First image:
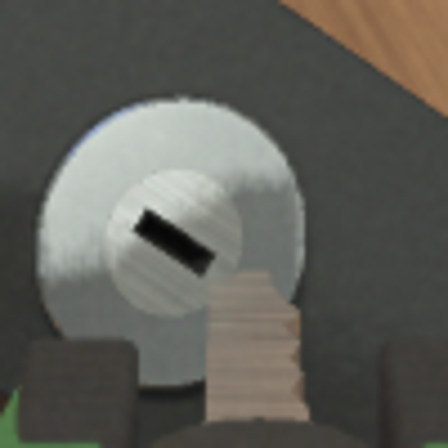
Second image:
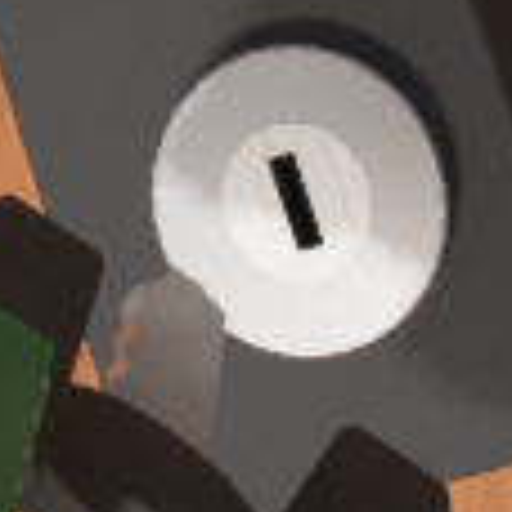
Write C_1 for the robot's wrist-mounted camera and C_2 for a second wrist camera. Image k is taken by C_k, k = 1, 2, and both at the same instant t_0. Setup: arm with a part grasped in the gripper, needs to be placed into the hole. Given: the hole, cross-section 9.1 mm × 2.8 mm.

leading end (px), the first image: (255, 284)
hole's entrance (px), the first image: (174, 242)
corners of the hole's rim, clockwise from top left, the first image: (146, 206), (216, 254), (202, 278), (131, 230)
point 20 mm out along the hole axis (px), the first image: (223, 292)
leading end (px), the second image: (177, 284)
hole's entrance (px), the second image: (296, 201)
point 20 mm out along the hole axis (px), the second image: (228, 257)
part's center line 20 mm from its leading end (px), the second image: (159, 376)
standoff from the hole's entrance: 25.9 mm
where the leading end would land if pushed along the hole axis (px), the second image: (270, 209)
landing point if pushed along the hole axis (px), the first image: (189, 220)
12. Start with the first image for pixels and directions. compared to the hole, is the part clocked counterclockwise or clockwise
counterclockwise
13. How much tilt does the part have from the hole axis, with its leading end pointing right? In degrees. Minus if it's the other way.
+15
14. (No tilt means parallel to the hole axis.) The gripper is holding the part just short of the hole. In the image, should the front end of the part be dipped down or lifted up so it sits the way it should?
down
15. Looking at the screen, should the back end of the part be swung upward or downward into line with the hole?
upward
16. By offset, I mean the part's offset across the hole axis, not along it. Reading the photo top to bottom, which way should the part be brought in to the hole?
Toward the bottom
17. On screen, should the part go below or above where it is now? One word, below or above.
below
